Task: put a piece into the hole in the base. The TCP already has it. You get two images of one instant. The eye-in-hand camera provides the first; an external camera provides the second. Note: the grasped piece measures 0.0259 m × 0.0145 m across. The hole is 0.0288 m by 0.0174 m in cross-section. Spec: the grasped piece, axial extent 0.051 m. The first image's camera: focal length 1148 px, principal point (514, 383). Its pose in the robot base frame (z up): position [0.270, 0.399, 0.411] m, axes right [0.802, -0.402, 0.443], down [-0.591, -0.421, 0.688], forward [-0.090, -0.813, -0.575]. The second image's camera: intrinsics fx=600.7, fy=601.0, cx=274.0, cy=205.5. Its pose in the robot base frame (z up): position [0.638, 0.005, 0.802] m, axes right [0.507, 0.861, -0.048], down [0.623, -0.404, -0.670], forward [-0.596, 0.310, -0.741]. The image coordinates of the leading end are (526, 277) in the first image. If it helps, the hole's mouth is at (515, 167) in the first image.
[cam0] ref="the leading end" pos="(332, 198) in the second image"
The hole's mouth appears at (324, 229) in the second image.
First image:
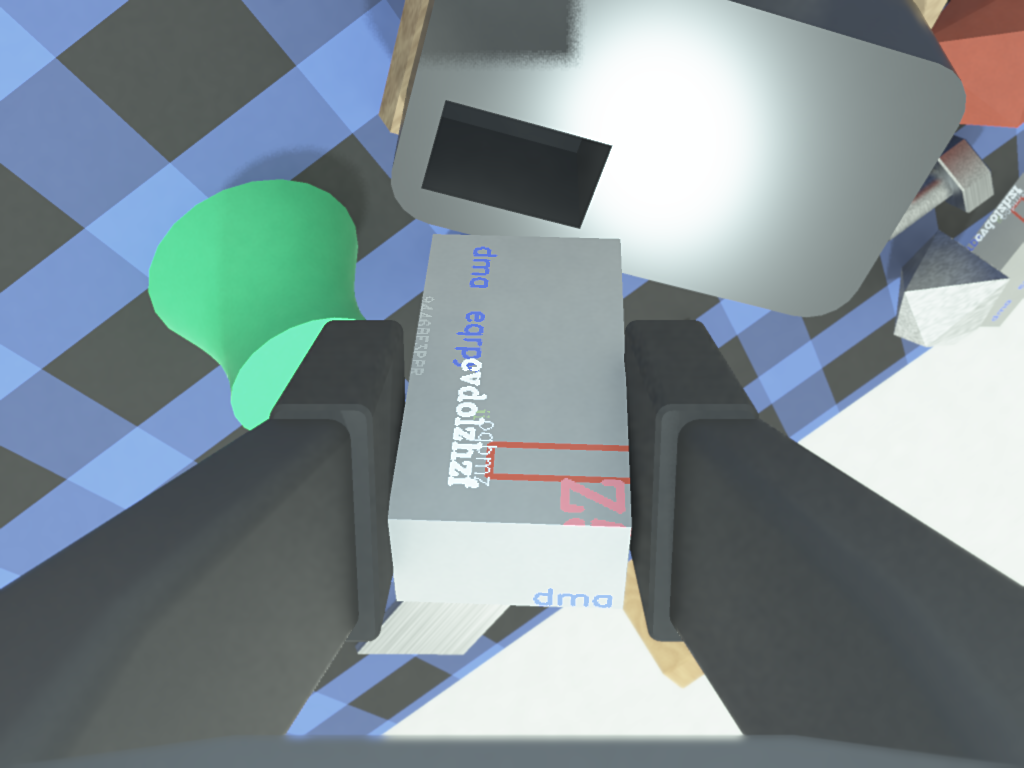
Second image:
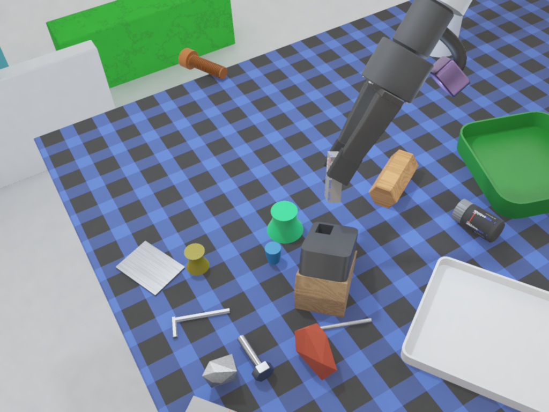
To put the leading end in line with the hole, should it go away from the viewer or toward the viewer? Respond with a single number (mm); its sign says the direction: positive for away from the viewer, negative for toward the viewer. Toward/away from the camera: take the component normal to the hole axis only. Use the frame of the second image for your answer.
1.4
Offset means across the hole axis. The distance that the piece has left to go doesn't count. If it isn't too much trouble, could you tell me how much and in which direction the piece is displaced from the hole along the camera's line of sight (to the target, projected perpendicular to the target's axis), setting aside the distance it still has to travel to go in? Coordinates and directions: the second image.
1.4 mm toward the camera
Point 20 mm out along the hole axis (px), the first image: (513, 234)
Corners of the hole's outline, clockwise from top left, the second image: (319, 223), (334, 225), (330, 234), (314, 232)
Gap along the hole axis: 37.6 mm
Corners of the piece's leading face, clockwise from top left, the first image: (432, 233), (620, 238), (614, 319), (437, 314)
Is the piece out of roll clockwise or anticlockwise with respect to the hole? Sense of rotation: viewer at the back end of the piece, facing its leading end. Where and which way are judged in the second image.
Anticlockwise
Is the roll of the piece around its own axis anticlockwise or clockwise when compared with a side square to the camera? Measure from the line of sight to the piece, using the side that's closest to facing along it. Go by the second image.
Anticlockwise
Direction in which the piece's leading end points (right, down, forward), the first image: [0.04, -0.69, 0.73]
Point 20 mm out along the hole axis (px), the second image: (326, 212)
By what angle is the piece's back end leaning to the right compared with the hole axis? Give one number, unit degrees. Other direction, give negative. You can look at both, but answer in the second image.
-2
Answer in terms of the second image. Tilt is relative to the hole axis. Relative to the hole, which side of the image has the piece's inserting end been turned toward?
Right
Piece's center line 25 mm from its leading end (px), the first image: (518, 400)
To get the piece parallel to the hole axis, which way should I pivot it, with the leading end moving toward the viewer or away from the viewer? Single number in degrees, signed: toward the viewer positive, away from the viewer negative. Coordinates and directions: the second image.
-1
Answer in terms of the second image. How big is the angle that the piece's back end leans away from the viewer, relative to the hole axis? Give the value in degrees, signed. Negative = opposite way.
1
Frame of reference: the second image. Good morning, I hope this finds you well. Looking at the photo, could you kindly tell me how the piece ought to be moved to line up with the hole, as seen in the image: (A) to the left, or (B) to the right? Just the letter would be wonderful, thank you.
A
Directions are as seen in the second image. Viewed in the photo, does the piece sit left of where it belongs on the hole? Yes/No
No
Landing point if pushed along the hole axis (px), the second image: (328, 230)
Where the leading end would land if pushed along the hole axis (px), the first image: (528, 143)
